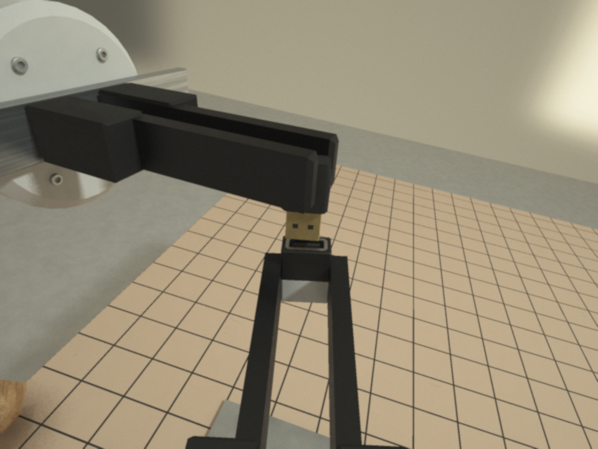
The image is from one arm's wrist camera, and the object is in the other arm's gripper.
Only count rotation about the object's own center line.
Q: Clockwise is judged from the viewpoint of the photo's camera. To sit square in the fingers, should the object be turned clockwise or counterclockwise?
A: clockwise
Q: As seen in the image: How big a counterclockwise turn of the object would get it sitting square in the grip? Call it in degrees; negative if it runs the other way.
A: -22
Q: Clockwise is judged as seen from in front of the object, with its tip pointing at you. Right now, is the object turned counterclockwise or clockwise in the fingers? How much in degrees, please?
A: clockwise, 22°
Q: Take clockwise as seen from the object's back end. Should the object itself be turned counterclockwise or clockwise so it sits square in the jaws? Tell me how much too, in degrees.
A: clockwise, 22°
